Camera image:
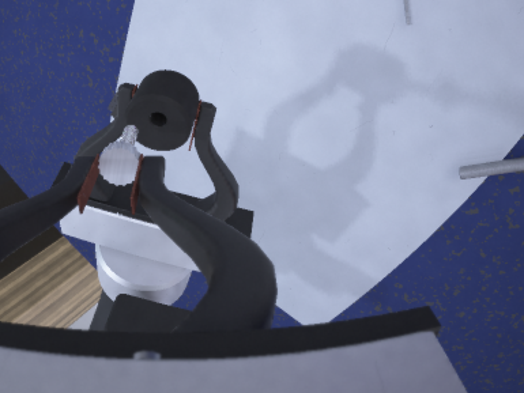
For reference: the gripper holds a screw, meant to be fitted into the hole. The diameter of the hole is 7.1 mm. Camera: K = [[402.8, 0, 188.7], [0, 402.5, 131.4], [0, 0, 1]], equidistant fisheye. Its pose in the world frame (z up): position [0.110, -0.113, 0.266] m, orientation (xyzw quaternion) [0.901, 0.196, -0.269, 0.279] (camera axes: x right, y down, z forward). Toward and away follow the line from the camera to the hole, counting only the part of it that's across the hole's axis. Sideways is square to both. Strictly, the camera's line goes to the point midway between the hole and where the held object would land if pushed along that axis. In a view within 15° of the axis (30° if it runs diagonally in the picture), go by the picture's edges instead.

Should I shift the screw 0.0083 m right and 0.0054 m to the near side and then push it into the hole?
Not yet. Tilt the screw's back end 3.5 deg left and 18.1 deg to the far side, pivoting on its tip. Then make that move, and guide it straight in.

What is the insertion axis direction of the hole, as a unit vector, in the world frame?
[-0.46, 0.00, -0.89]

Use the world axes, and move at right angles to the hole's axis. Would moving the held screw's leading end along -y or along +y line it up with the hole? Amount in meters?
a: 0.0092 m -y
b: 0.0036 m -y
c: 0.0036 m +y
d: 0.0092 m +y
c

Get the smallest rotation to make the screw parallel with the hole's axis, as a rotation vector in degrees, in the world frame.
[15, -7, -8]

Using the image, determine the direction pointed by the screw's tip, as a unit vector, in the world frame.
[-0.54, -0.29, -0.79]
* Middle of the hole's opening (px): (158, 120)
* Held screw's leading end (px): (131, 131)
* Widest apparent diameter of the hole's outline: 17 px
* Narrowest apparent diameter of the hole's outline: 13 px
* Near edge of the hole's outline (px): (161, 113)
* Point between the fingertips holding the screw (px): (120, 161)
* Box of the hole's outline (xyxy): [149, 112, 166, 126]
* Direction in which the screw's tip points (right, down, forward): [-0.01, -0.36, 0.93]
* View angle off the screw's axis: 22.4 deg
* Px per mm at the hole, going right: 2.4
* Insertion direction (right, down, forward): [0.17, -0.58, 0.79]
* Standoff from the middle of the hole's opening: 0.0076 m
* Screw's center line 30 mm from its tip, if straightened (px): (107, 180)
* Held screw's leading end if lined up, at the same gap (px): (153, 130)
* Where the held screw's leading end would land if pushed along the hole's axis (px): (136, 120)
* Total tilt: 18.5 deg
